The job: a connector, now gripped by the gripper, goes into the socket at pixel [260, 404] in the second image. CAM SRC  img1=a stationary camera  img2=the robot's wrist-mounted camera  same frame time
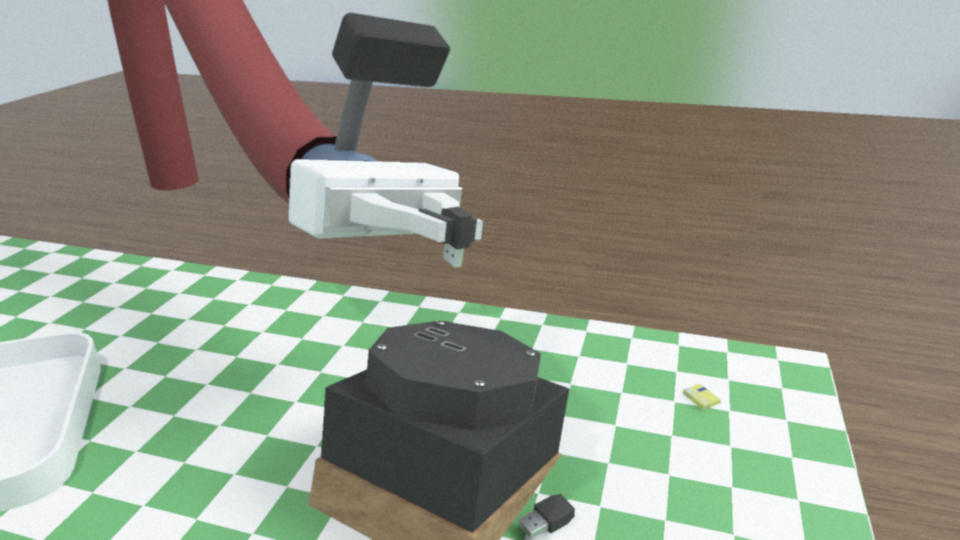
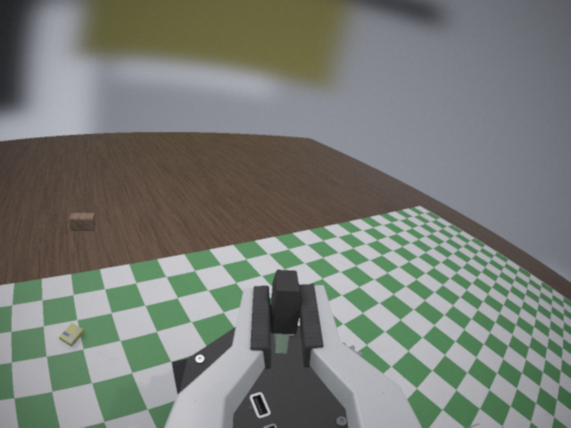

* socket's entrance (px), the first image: [453, 346]
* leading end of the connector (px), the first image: [451, 262]
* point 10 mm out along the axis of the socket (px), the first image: [455, 330]
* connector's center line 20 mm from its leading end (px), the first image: [456, 229]
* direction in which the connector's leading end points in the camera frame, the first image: [-0.15, 0.87, 0.46]
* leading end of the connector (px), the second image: [280, 342]
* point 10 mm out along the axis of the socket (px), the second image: [258, 397]
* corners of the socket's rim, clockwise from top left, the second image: [251, 396], [260, 393], [268, 413], [259, 416]
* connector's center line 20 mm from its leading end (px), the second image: [284, 303]
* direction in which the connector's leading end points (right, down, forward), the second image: [-0.09, 0.94, 0.34]
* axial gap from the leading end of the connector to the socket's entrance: 53.7 mm
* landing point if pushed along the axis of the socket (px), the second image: [282, 396]
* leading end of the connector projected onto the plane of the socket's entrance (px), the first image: [441, 352]

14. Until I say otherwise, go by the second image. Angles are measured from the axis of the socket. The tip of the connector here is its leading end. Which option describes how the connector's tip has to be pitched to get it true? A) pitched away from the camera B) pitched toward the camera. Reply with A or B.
A

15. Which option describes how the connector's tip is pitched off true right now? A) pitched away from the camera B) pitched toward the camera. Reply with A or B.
B

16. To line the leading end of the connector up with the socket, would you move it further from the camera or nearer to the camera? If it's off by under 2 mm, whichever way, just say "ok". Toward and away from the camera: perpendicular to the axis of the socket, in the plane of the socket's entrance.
nearer

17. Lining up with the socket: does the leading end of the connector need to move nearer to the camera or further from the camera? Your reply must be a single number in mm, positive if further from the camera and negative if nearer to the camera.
-3.8

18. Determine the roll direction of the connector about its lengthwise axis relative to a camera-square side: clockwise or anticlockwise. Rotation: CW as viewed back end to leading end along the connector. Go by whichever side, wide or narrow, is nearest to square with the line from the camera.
anticlockwise

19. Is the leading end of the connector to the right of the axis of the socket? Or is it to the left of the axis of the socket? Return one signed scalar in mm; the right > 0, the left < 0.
12.6

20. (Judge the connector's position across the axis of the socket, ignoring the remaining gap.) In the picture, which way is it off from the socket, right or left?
right

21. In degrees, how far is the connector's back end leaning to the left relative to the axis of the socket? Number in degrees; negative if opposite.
-7

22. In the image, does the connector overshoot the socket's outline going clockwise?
Yes.
